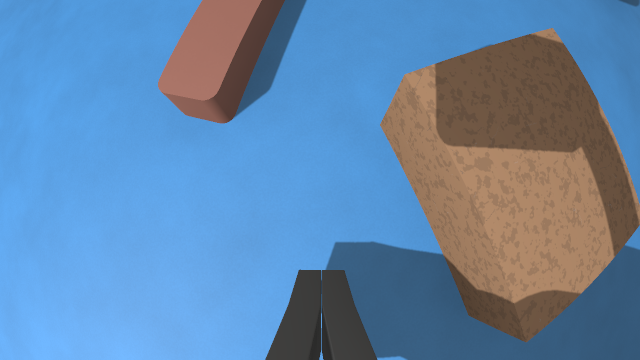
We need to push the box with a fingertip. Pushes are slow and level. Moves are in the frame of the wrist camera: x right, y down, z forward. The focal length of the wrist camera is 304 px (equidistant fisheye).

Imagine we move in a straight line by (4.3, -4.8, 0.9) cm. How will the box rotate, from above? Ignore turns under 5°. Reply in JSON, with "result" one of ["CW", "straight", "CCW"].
{"result": "CW"}

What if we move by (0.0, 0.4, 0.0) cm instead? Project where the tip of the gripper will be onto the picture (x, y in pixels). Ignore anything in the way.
(321, 307)

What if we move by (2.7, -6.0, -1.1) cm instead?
(411, 111)

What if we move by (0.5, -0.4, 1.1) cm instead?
(335, 276)

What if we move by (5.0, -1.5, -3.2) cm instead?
(510, 271)
